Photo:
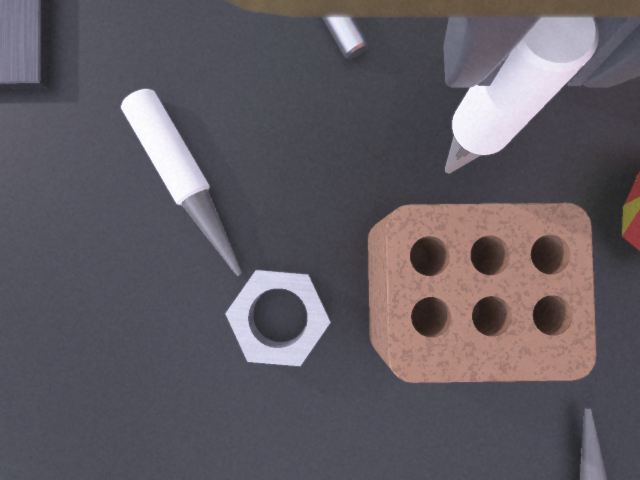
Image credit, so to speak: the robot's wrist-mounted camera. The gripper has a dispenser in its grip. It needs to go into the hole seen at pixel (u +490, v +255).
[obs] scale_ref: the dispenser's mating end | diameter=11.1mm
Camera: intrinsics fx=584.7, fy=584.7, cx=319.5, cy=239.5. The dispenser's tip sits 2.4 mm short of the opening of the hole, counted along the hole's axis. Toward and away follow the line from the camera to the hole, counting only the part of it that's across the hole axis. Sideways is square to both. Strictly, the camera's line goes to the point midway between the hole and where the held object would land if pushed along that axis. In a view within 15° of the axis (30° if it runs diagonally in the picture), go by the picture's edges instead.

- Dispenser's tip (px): [448, 169]
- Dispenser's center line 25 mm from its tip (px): [471, 140]
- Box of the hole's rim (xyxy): [470, 235, 510, 275]
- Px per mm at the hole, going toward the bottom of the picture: 3.5
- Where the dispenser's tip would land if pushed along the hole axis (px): [446, 171]

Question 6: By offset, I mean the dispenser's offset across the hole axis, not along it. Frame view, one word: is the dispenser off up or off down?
up

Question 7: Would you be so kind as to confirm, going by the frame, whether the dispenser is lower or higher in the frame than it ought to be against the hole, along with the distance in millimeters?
Higher, 27.2 mm

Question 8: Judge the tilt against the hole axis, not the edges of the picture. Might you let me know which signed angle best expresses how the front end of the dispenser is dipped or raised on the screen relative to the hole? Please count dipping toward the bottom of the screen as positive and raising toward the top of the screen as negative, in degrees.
+6°

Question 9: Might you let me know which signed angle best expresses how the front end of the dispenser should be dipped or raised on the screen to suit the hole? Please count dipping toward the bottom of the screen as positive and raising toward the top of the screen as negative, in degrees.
-6°

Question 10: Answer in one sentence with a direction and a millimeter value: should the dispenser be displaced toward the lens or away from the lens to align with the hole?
It should be displaced 2.9 mm away from the lens.
